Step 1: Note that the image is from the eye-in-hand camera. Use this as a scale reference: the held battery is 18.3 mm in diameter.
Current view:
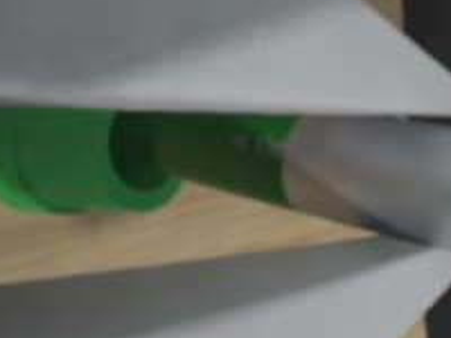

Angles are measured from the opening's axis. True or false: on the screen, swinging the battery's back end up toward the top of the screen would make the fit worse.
False

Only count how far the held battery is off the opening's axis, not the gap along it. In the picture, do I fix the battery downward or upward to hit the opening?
Fix it downward in the picture.

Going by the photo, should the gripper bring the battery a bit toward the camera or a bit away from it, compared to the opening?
A bit away from the camera, 8.7 mm.

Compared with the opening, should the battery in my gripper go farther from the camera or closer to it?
It should go farther from the camera.
